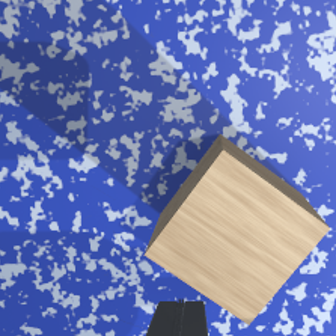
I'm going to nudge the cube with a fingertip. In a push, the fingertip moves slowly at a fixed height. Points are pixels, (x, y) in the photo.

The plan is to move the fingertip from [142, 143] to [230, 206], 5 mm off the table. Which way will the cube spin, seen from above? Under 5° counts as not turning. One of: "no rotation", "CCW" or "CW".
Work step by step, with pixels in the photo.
In the photo, it goes mostly right.
The center of mass is at [233, 220]. Projected to the push's height, it's at [231, 207].
The push's line passes through the center of mass.
Pushing right, through the center of mass, slides it with almost no turn.
Answer: no rotation
